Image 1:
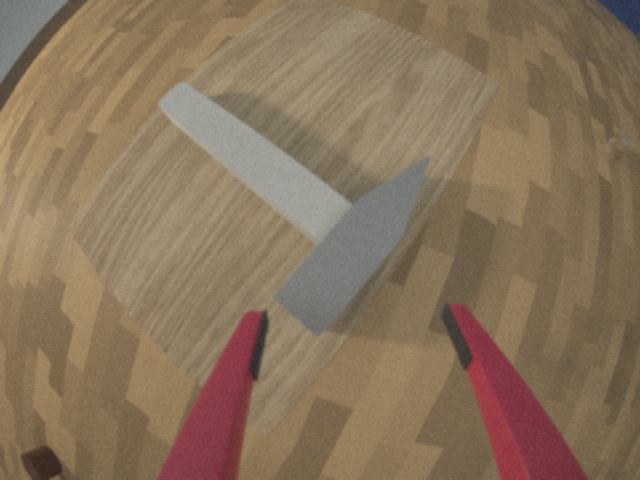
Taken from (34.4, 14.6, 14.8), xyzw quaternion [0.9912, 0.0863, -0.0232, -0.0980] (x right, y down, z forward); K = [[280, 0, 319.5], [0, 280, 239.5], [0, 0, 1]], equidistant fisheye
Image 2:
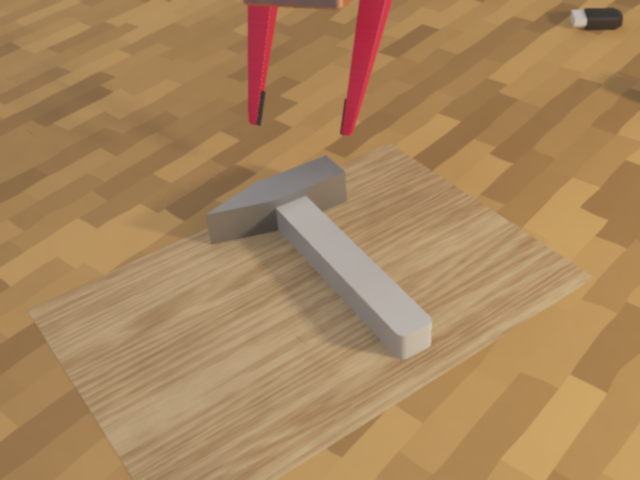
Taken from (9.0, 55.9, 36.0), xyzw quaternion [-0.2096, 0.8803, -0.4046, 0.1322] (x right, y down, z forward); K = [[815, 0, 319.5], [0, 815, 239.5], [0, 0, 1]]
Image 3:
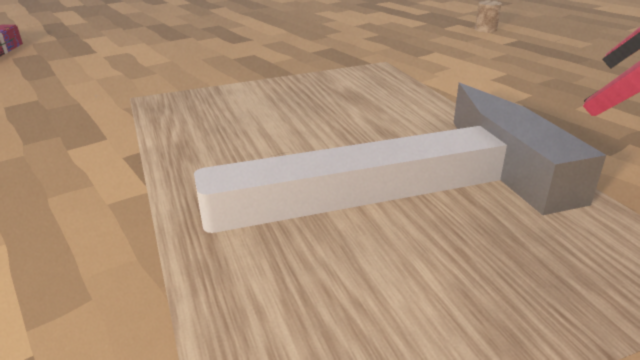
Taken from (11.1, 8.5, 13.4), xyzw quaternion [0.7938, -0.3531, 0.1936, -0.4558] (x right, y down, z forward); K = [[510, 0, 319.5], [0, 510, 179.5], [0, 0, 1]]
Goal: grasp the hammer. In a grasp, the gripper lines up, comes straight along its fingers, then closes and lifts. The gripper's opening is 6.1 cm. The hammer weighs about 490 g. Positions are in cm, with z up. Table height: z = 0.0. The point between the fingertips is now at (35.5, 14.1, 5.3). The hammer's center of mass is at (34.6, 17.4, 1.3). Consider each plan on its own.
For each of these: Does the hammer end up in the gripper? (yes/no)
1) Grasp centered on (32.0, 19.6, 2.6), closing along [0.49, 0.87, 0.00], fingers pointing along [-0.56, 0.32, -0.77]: no
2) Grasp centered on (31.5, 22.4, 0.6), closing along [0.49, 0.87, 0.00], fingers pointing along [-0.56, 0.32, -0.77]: no
